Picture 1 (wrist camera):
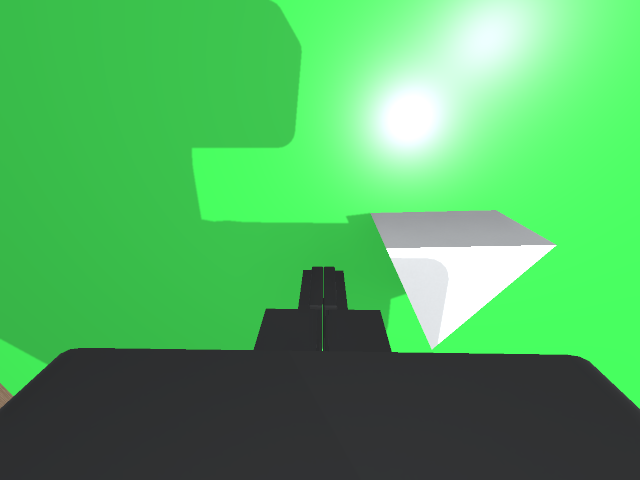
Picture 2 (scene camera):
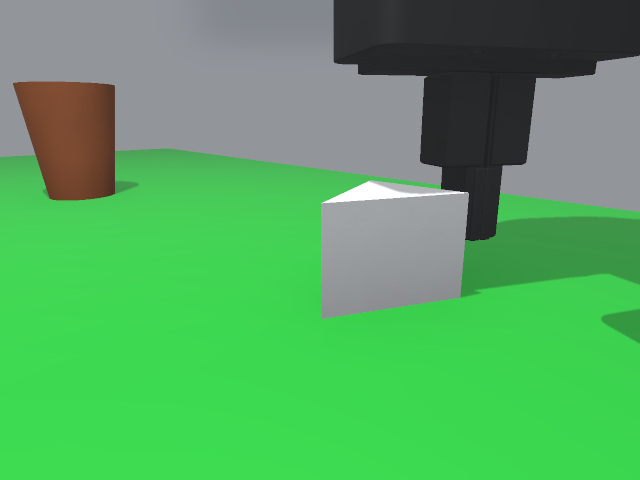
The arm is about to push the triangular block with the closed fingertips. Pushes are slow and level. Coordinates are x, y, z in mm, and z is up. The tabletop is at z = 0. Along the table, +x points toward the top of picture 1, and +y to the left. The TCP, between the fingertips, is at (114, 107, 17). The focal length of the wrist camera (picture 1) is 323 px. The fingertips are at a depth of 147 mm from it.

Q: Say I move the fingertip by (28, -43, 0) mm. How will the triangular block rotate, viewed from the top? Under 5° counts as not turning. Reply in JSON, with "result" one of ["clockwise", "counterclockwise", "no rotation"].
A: {"result": "clockwise"}

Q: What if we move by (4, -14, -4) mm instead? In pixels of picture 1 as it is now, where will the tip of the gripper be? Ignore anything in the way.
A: (353, 276)
